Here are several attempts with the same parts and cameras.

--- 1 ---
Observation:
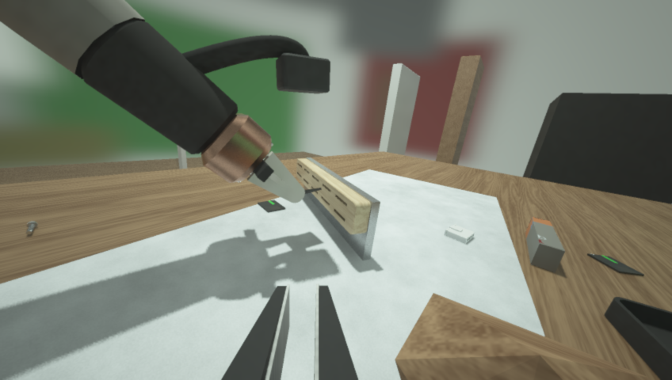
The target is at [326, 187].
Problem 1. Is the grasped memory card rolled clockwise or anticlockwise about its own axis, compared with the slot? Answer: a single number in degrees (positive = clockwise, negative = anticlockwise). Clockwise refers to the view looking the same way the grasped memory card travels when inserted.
-26.2

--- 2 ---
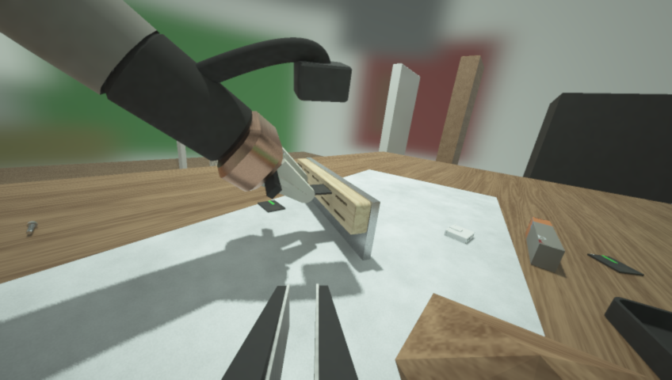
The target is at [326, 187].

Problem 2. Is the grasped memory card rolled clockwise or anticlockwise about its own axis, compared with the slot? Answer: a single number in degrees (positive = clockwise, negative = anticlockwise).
2.5

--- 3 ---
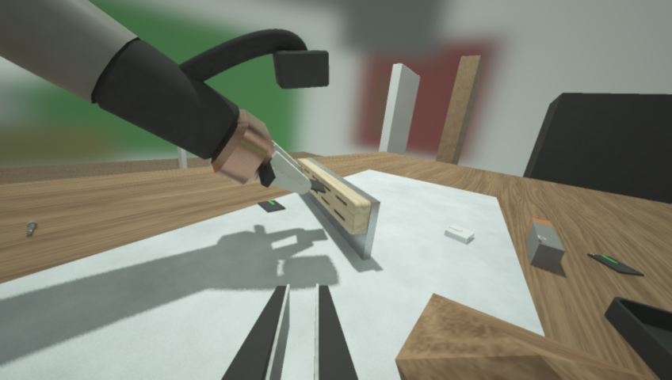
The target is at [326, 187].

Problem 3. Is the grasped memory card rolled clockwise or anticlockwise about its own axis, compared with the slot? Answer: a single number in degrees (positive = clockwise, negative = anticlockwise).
7.9

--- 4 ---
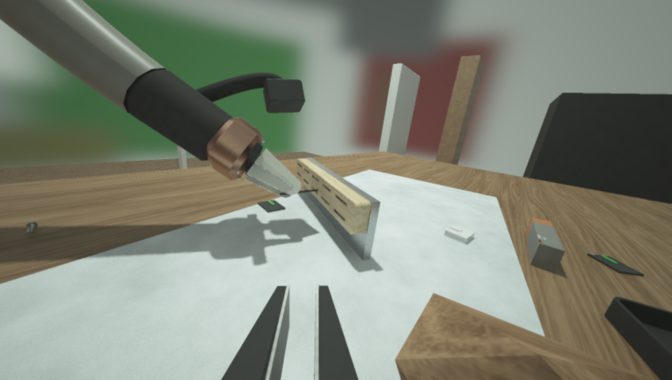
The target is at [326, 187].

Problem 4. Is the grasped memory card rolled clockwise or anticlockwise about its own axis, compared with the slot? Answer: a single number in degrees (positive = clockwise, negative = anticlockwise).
-20.4

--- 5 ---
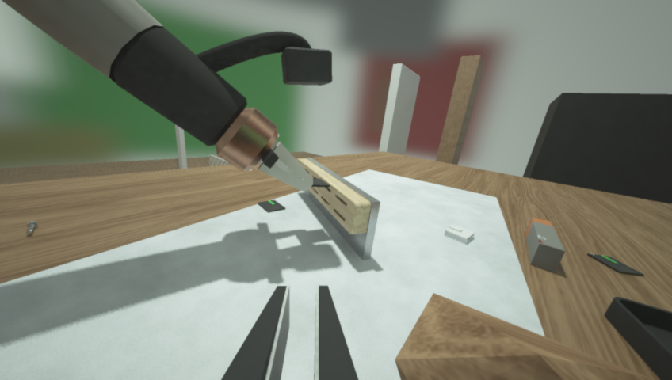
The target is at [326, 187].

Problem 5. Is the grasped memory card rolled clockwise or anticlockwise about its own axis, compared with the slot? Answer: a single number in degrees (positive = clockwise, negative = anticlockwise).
0.0

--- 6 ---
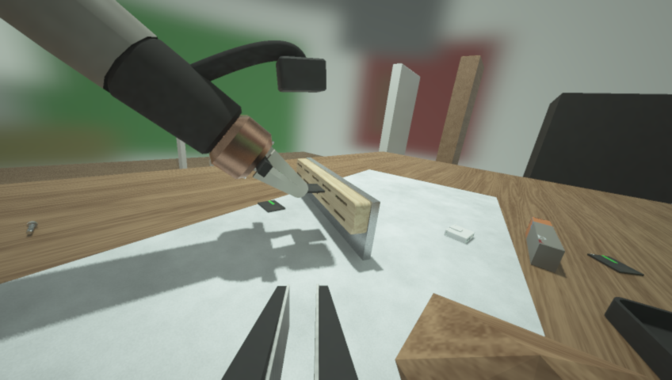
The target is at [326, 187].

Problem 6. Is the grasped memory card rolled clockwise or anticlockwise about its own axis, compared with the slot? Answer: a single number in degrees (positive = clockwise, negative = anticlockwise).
0.0
